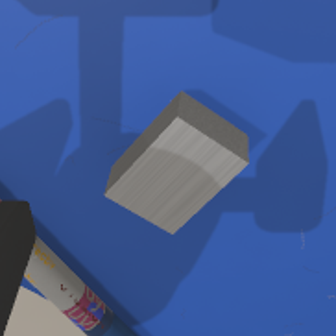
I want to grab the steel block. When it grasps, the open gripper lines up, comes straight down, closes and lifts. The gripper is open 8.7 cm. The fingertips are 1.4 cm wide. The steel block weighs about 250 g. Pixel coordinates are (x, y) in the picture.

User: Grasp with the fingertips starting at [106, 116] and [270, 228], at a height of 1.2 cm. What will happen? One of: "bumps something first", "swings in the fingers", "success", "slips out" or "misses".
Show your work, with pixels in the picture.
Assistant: Way in: clear.
The fingers overlap it by 0.6 cm from their tips.
Width at the pads: 3.4 cm
Once gripped, the pads press on it head-on.
Weight: about 250 g
Center of mass: [176, 164], 0.2 cm horizontally from the middle of where it's gripped
The pads can hold that.
Answer: success
